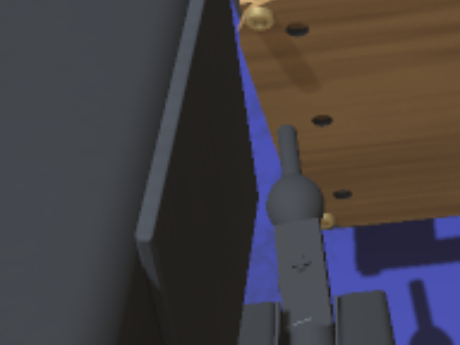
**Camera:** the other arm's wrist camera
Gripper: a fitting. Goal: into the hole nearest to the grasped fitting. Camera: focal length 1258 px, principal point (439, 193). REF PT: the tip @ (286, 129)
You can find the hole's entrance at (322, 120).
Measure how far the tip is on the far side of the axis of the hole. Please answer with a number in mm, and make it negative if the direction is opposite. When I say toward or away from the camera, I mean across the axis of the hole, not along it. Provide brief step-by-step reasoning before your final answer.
Tip at (286, 129), hole at (322, 120)
Gap along the axis ≈ 7.4 mm
Pushed straight in, it lands at (285, 99)
Its miss has a component of 22.1 px closer to the camera
Scale that way ≈ 2.67 px/mm
Offset = 22.1 / 2.67 = 8.3 mm
=> -8.3
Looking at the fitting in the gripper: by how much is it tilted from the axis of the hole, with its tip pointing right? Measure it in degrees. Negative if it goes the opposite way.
-4
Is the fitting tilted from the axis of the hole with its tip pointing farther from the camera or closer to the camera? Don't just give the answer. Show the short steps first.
If it were straight, the fitting would be seen about 57° from end-on
It's seen about 48° from end-on
Its back end leans 57 - 48 = 9° closer to the camera, so its tip points farther from the camera
=> farther
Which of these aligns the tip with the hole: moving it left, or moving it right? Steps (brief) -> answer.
Tip at (286, 129), hole at (322, 120)
Gap along the axis ≈ 7.4 mm
Pushed straight in, it lands at (285, 99)
Its miss has a component of 35.7 px left
Scale that way ≈ 4.77 px/mm
Offset = 35.7 / 4.77 = 7.5 mm
=> right
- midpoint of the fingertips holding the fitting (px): (314, 326)
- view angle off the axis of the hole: 56°
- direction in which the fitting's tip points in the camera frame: [-0.16, -0.77, 0.62]
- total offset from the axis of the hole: 11.2 mm
